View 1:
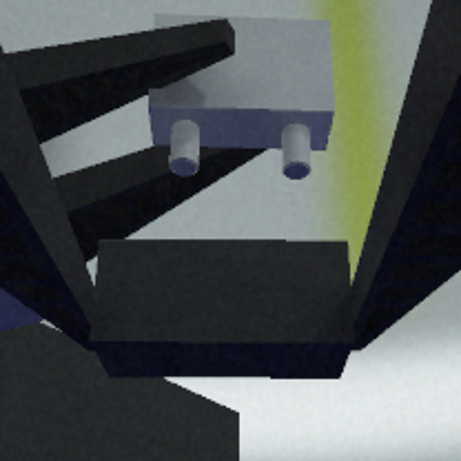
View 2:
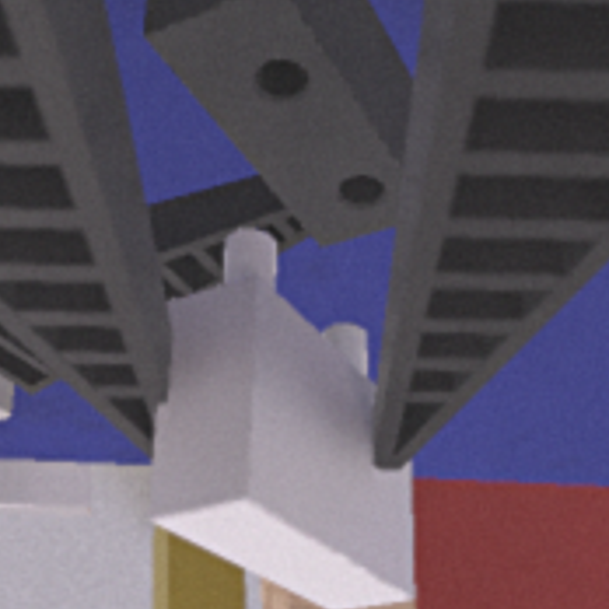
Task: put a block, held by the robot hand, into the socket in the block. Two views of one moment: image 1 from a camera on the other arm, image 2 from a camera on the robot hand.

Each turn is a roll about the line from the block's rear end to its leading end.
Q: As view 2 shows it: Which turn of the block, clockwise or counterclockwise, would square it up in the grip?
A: clockwise
